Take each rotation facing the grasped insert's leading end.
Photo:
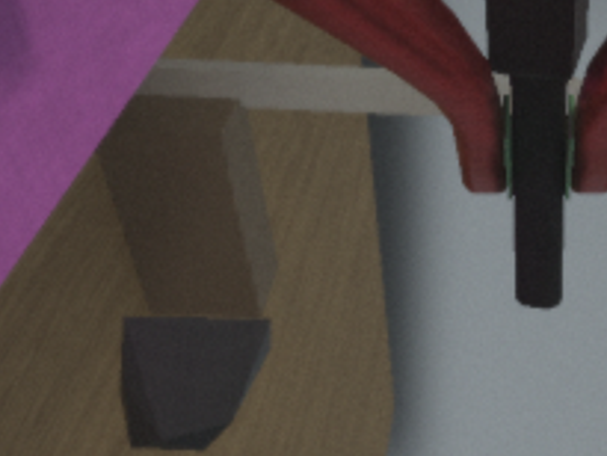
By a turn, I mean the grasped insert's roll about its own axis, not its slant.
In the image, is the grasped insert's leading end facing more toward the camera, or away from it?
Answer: Away

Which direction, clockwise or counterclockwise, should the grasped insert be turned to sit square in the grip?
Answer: Clockwise
